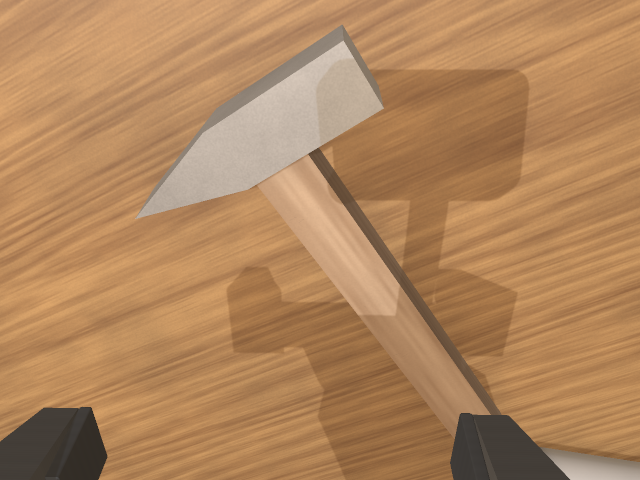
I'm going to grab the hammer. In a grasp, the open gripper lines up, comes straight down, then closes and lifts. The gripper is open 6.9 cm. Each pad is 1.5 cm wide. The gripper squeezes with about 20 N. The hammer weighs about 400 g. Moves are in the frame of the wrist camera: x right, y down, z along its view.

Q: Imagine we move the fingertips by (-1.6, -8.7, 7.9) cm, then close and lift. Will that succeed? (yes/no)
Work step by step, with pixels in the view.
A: Open fingertips: (146, 95) and (348, 96)
Their height above the table: 1.1 cm
Way in: a finger hits the hammer at (351, 87).
Answer: no
